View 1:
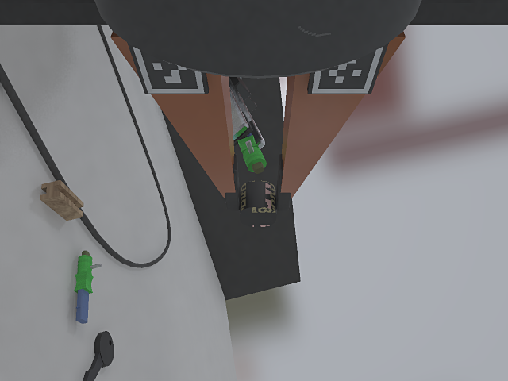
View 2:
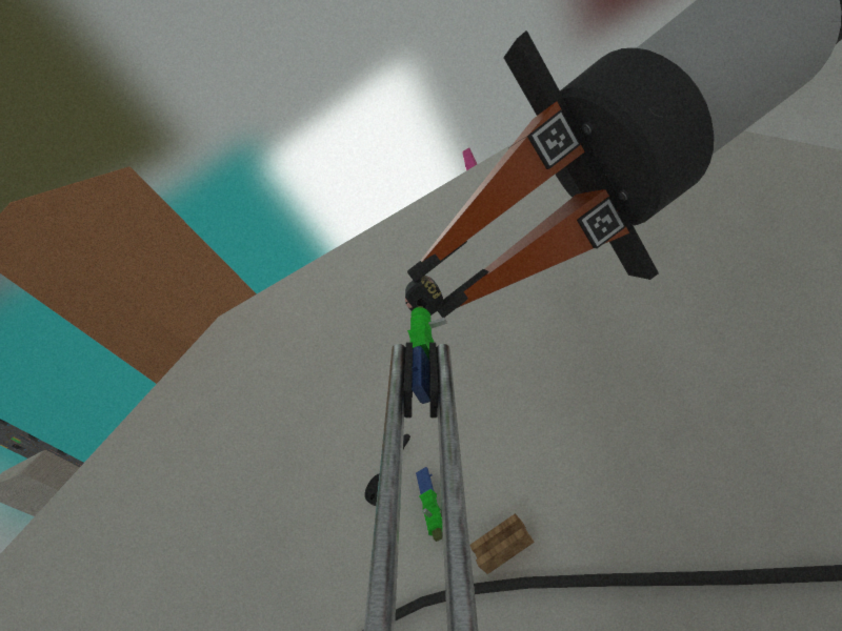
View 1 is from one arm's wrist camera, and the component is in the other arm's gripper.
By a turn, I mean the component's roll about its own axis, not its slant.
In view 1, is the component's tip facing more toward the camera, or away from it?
Toward
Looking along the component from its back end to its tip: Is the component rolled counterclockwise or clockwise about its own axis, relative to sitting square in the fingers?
Counterclockwise
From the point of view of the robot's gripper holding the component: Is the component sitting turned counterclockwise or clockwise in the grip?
Counterclockwise
